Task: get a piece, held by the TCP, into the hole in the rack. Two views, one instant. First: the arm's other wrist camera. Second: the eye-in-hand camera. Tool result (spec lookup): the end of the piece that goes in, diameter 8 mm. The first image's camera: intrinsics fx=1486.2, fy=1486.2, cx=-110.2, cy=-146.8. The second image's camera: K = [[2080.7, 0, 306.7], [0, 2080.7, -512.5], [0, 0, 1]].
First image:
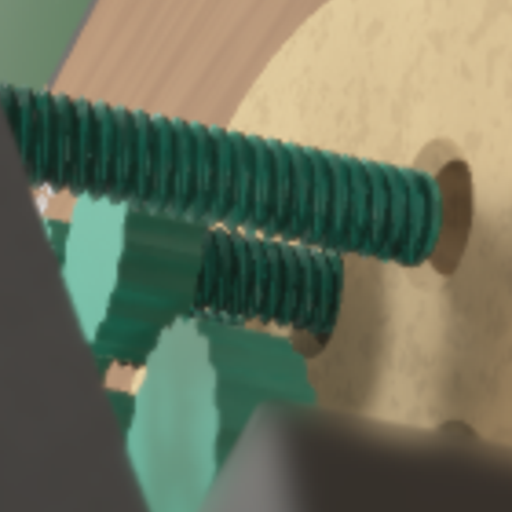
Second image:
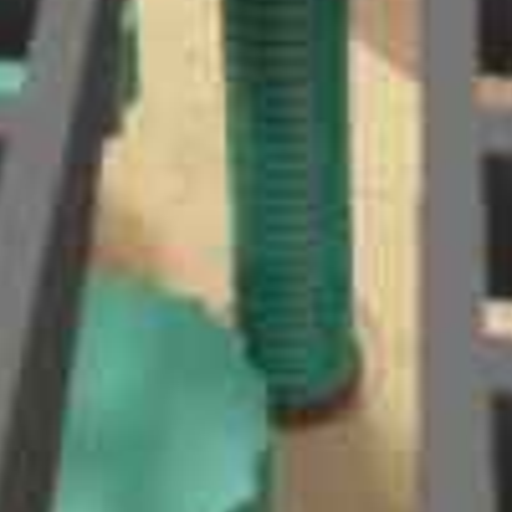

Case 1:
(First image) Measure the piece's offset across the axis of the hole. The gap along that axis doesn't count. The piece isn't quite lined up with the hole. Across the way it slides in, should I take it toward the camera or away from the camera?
away
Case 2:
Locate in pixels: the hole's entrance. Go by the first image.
[433, 213]
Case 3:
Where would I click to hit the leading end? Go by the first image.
[420, 219]
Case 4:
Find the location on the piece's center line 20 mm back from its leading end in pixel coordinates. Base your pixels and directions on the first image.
[181, 168]
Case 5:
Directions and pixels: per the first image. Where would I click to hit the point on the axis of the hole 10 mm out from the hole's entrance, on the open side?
[315, 188]
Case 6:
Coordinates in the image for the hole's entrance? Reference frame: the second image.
[294, 351]
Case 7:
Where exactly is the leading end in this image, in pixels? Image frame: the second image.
[293, 352]
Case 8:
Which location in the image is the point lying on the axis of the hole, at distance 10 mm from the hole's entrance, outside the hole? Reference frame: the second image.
[292, 254]
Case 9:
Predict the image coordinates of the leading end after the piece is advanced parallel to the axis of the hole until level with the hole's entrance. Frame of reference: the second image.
[293, 365]
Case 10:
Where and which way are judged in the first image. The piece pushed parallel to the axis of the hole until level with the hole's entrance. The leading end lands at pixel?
[436, 223]
